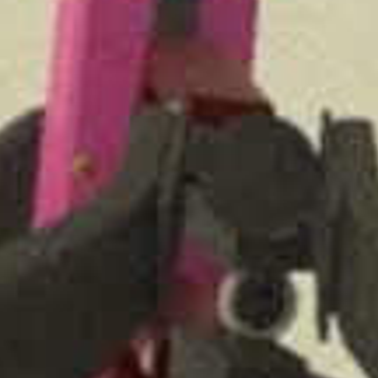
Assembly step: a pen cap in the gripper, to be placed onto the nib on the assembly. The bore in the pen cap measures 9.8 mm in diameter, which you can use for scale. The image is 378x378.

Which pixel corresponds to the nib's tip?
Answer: (261, 306)

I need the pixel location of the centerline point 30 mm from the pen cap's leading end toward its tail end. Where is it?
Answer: (260, 177)

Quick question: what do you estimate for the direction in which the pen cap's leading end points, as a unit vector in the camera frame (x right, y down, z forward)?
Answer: [-0.02, 0.16, 0.99]

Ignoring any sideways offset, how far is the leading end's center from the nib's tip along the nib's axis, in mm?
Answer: Can't tell exactly from nearly end-on: probably 0 to 13 mm. A look from the side would settle it.

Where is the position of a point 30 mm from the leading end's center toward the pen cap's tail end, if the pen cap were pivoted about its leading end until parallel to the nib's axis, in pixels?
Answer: (270, 177)

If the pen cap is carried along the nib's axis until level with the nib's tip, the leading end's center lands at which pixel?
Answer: (265, 193)

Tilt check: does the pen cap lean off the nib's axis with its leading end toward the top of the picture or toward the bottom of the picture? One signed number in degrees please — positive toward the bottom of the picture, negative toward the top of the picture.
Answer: 0

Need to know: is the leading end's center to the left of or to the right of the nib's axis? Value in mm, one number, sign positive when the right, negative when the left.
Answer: 1

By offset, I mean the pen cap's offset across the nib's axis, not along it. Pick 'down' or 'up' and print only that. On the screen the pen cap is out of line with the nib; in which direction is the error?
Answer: up

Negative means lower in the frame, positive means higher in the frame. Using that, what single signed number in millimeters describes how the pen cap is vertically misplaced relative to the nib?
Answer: +16 mm

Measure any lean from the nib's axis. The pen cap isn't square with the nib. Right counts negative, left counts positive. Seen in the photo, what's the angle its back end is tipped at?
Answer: 2°
